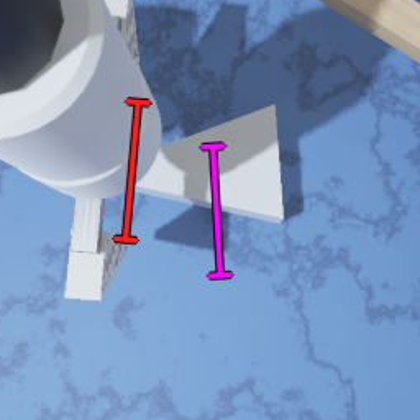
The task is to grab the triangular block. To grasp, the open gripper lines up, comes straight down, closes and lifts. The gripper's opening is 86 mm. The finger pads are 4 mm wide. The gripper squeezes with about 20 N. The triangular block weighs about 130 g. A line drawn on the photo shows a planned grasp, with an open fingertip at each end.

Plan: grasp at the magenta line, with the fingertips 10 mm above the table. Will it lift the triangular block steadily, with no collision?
No.
